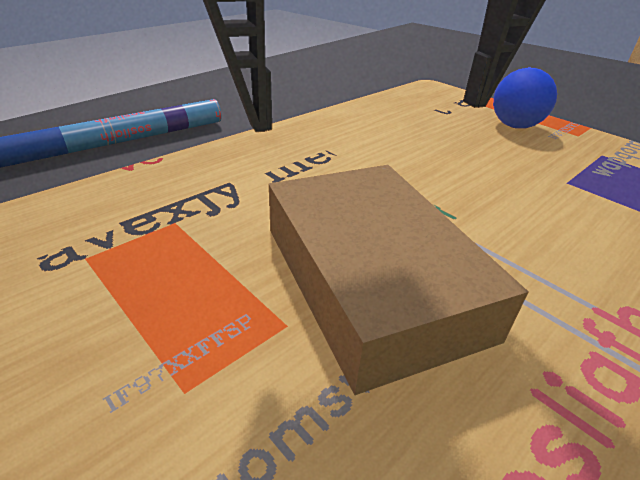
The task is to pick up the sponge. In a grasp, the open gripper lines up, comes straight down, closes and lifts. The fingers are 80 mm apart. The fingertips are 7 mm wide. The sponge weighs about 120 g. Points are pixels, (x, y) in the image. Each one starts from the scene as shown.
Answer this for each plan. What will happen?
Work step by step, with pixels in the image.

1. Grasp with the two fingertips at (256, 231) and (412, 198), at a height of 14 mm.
Way in: clear.
The fingers overlap it by 13 mm from their tips.
Width at the pads: 60 mm
Once gripped, the pads press on it head-on.
Weight: about 120 g
Center of mass: (374, 255), 32 mm horizontally from the middle of where it's gripped
The pads can hold that.
Answer: It's held firmly, and lifts cleanly.

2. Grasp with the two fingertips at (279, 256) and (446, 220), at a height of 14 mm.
Way in: clear.
The fingers overlap it by 13 mm from their tips.
Width at the pads: 60 mm
Once gripped, the pads press on it head-on.
Weight: about 120 g
Center of mass: (374, 255), 12 mm horizontally from the middle of where it's gripped
The pads can hold that.
Answer: It's held firmly, and lifts cleanly.

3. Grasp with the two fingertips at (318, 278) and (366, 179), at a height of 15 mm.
Way in: a finger hits the sponge at (327, 261).
Answer: A finger hits the sponge on the way in.

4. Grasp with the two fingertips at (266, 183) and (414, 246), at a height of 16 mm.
Way in: a finger hits the sponge at (425, 224).
Answer: A finger hits the sponge on the way in.
